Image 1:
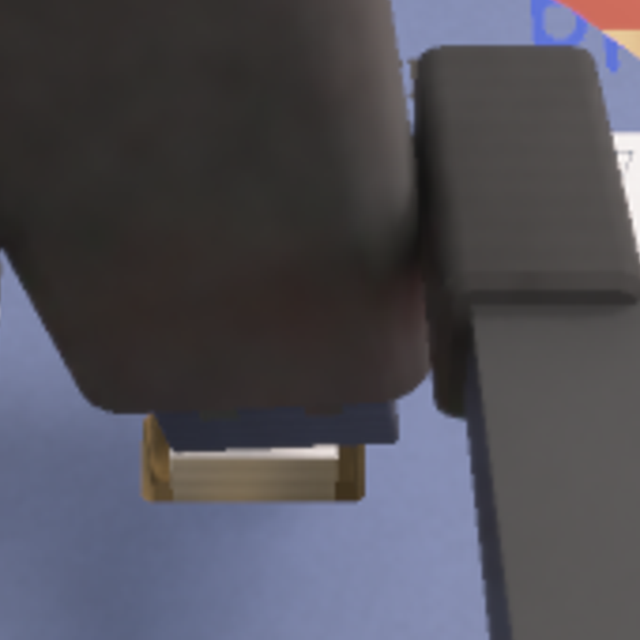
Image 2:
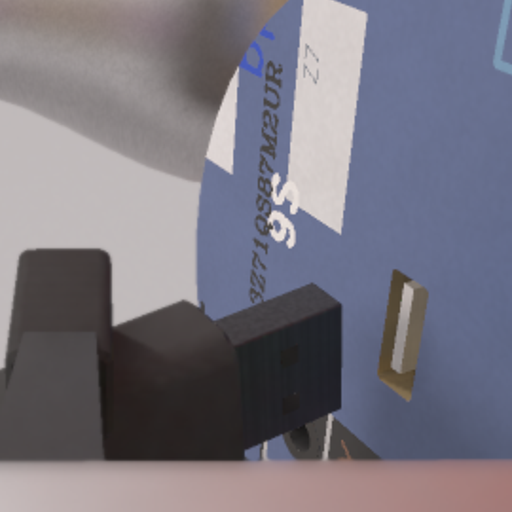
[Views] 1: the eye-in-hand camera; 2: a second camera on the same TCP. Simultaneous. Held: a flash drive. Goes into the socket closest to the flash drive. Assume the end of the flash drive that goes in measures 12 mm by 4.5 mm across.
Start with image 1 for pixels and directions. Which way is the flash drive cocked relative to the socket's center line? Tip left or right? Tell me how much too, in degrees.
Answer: Right, 7 degrees
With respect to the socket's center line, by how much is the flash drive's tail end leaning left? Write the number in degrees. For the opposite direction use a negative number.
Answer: 7
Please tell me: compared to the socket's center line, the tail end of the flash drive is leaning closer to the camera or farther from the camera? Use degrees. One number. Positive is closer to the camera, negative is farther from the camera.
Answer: 0
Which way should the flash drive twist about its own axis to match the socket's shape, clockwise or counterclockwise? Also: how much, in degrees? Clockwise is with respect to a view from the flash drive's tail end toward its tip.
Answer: 0 degrees
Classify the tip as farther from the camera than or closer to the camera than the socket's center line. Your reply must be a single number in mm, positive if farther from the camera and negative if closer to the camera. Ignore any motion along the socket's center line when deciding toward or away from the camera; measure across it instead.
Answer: -0.5
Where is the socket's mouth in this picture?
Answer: (253, 457)
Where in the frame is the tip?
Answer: (284, 408)
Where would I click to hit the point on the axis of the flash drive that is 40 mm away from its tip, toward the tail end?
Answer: (155, 26)
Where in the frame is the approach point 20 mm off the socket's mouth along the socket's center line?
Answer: (250, 320)
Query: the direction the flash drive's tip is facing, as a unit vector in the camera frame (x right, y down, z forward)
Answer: [0.13, 0.55, 0.82]
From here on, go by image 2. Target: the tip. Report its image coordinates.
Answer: (328, 346)
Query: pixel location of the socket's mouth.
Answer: (401, 335)
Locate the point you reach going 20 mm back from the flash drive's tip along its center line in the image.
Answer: (135, 425)
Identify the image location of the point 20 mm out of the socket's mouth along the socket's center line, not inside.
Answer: (223, 389)
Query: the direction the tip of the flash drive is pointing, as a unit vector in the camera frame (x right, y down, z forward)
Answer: [0.89, -0.33, 0.30]
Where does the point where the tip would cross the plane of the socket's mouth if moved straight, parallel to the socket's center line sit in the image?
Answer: (407, 322)
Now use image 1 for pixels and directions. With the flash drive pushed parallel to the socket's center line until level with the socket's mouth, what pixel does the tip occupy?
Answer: (283, 465)
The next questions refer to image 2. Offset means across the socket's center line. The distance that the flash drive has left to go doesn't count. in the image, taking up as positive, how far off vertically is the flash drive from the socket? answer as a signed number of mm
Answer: +1.0 mm
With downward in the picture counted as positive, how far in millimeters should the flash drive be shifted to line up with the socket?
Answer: +1.0 mm
